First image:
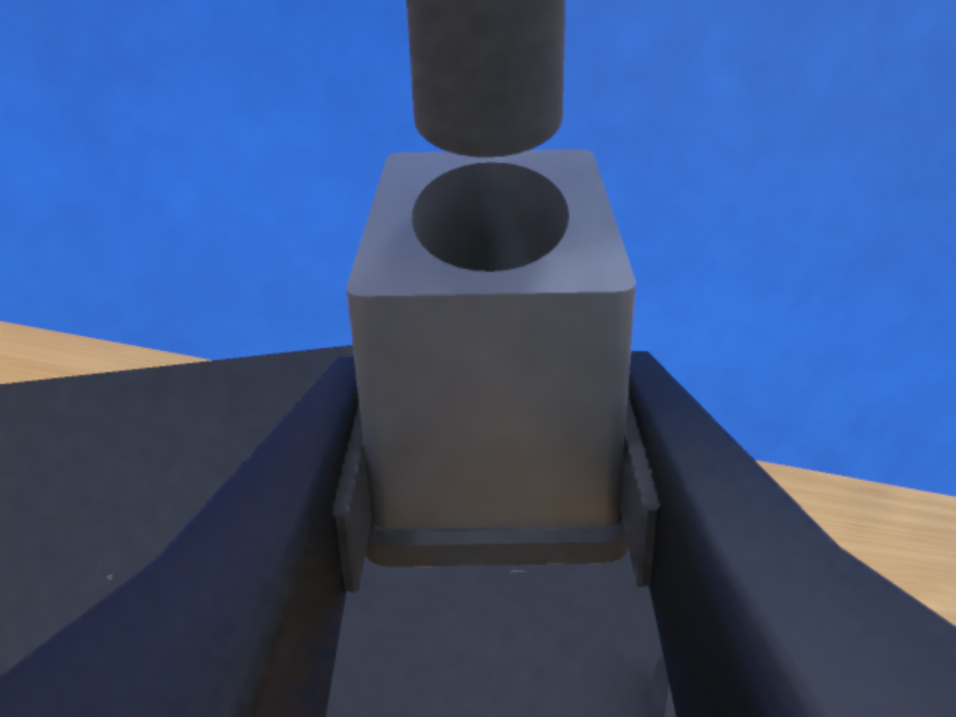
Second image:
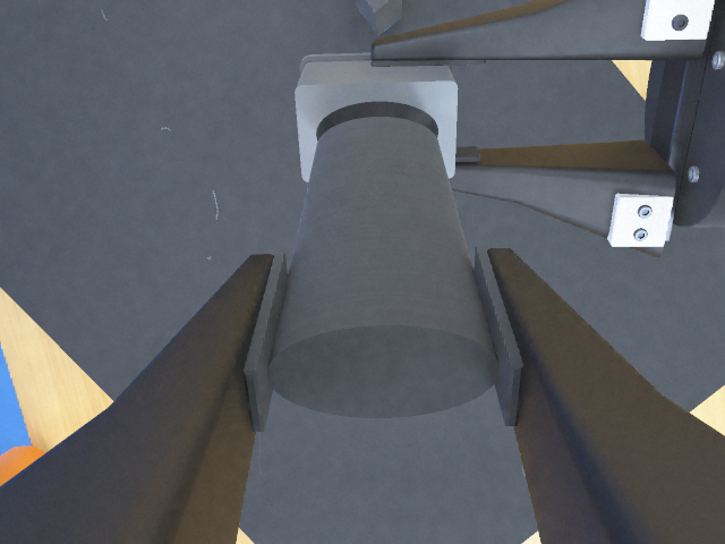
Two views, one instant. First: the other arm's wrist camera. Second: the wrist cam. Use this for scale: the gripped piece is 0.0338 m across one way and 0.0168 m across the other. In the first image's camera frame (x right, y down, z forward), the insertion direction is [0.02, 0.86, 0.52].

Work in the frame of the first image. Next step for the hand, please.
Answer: It's lined up and straight, so slide it straight in.
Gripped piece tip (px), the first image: (488, 111)
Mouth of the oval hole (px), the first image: (490, 209)
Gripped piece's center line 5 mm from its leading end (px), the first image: (487, 66)
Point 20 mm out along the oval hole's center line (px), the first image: (486, 35)
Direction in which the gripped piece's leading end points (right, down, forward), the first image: [0.02, 0.86, 0.52]
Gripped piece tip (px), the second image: (377, 146)
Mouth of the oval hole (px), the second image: (377, 133)
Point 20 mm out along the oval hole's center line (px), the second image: (377, 156)
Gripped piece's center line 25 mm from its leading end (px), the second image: (378, 179)
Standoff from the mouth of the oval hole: 11.7 mm
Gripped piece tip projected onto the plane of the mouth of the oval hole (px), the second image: (377, 133)
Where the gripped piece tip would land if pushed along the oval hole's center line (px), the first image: (490, 209)
